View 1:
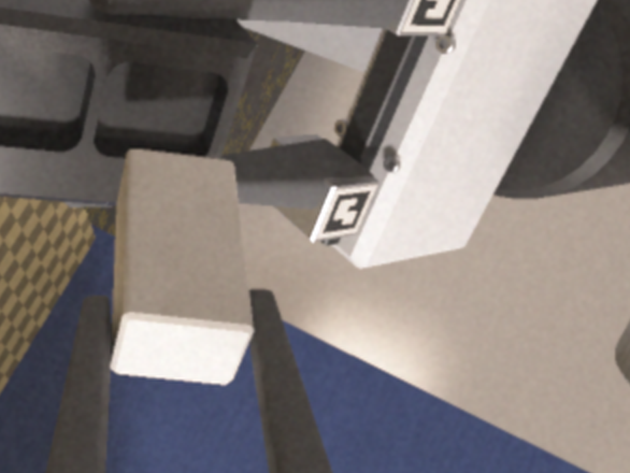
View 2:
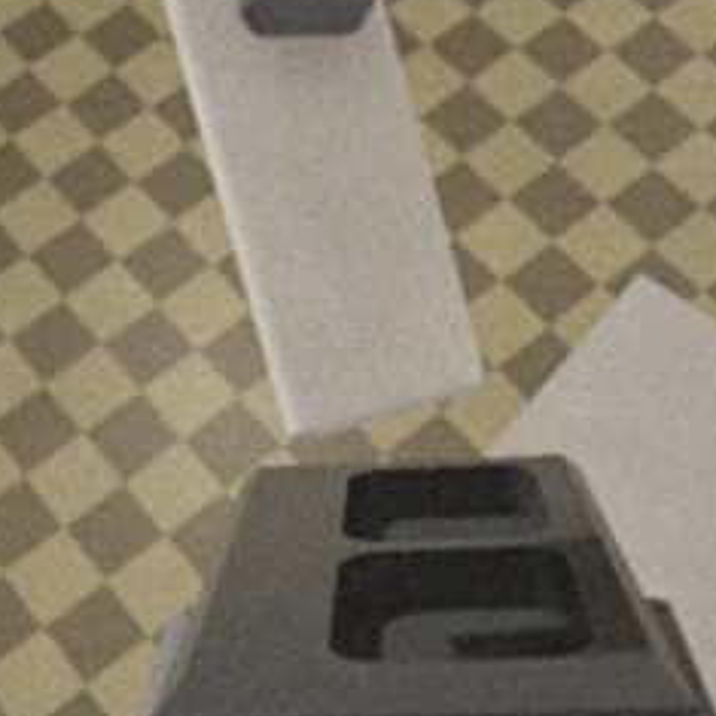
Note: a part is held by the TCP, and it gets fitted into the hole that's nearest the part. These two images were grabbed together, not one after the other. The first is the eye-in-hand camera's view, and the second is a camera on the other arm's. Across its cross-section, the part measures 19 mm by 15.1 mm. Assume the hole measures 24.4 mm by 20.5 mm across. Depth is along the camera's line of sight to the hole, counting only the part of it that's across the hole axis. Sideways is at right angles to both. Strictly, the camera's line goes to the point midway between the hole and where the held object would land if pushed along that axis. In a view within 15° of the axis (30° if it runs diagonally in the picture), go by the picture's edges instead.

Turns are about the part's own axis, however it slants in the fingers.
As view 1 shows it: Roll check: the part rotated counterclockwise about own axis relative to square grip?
no
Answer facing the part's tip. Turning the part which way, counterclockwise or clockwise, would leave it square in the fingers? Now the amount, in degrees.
clockwise, 13°
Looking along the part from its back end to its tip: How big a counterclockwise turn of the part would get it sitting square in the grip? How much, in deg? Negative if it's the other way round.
13
